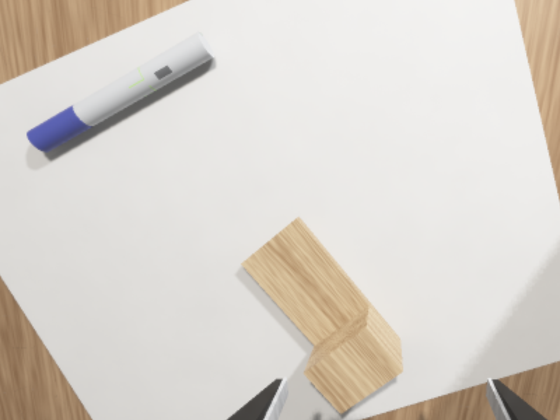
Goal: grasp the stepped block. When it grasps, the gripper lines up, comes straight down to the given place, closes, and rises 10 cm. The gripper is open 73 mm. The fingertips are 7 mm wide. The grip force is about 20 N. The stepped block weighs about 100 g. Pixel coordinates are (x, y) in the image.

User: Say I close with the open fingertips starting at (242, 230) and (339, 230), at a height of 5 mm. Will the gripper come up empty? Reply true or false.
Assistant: true
